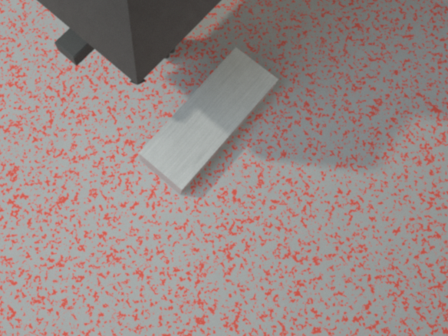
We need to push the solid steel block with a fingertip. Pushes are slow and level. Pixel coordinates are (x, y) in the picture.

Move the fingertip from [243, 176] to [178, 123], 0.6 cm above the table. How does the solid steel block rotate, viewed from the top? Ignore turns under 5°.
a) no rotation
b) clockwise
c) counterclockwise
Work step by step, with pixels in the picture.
In the picture, it goes mostly left.
The center of mass is at [208, 120].
The push's line passes below the center of mass.
Pushing left, below the center of mass, turns it clockwise.
Answer: b
